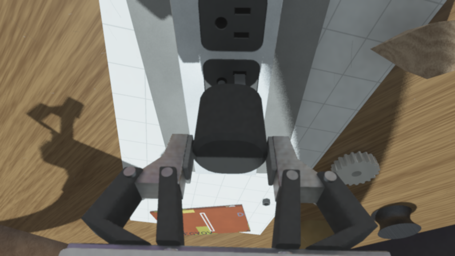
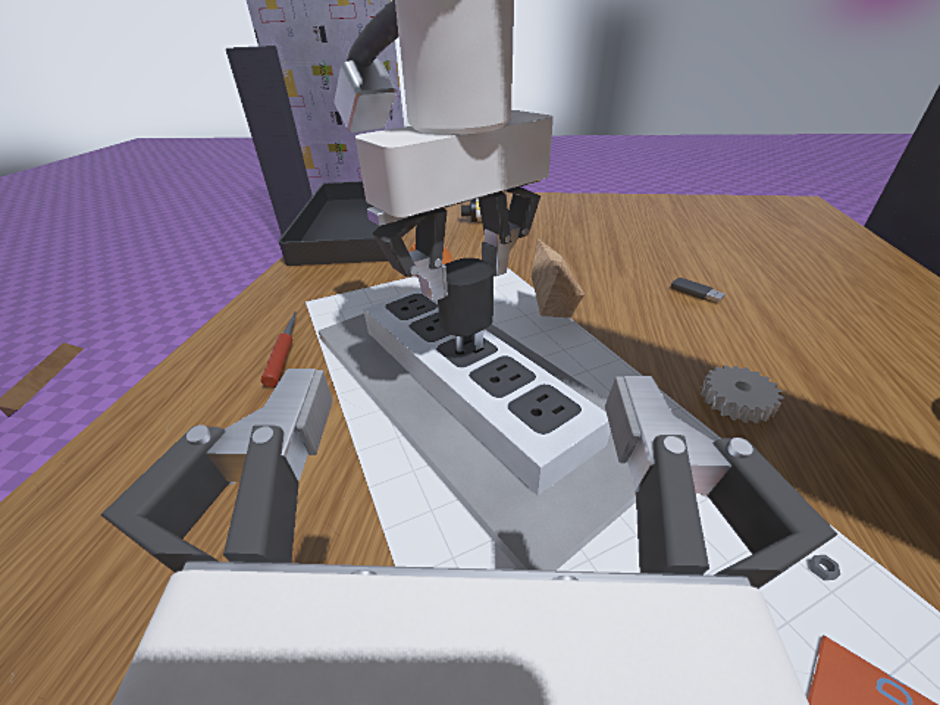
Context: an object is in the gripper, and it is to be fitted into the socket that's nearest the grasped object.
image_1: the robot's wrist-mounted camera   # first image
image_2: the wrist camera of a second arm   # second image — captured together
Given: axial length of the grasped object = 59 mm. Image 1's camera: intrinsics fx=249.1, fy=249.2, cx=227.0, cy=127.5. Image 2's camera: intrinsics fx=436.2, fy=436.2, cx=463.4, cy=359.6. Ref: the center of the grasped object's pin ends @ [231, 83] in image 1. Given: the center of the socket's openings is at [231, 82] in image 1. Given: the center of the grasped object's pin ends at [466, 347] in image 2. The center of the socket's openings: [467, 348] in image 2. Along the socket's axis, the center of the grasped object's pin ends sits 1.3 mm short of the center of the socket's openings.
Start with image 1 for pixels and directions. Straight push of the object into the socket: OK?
Yes. It's lined up and straight, so guide it straight in.

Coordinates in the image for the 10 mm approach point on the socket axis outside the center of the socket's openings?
[230, 91]

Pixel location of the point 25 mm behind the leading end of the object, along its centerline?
[230, 109]

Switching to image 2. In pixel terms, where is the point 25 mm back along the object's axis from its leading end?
[466, 316]

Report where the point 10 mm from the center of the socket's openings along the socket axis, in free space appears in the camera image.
[466, 336]

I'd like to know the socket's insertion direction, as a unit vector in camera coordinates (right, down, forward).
[0.04, 0.79, 0.61]

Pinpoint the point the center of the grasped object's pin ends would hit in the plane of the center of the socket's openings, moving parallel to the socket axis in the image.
[466, 348]

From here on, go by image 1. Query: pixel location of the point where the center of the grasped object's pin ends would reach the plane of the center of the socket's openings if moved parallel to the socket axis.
[231, 82]
